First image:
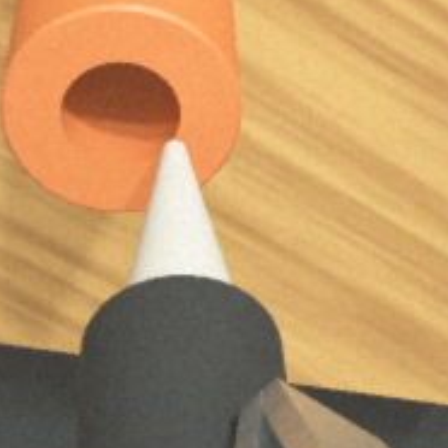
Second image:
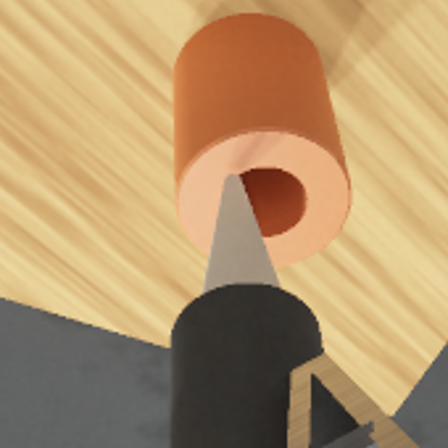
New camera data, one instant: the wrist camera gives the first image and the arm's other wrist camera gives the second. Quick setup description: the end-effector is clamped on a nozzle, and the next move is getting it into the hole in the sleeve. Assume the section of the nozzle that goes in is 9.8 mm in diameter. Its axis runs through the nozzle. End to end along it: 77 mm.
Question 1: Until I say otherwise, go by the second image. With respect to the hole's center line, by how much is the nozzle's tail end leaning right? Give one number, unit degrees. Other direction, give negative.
0
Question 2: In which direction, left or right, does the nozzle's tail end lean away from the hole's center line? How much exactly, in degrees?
0 degrees
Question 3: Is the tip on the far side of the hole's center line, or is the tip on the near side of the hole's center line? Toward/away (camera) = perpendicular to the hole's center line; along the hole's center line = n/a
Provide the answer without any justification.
Near side
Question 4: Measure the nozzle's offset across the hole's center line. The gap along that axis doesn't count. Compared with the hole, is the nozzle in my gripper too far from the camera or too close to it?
It's too close to the camera.
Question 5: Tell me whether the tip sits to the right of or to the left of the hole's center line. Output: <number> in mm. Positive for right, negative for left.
-3
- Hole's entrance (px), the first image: x=120, y=114
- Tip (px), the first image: x=174, y=150
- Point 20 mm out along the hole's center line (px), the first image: x=114, y=254
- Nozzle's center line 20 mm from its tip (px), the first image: x=179, y=297
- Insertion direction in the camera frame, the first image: [0.02, -0.49, 0.87]
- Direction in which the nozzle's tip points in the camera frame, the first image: [0.01, -0.50, 0.86]
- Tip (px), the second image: x=232, y=181
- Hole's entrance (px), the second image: x=263, y=203
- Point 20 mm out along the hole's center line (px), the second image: x=278, y=320
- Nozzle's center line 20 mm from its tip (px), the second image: x=241, y=296
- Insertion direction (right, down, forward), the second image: [-0.02, -0.53, 0.85]
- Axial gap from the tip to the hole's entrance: 1 mm
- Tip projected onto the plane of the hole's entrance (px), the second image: x=232, y=175
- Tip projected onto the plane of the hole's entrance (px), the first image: x=174, y=143
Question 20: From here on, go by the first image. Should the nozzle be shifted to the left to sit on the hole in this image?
Yes
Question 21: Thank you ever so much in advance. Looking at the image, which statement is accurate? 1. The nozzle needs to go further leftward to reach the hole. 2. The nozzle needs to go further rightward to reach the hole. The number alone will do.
1
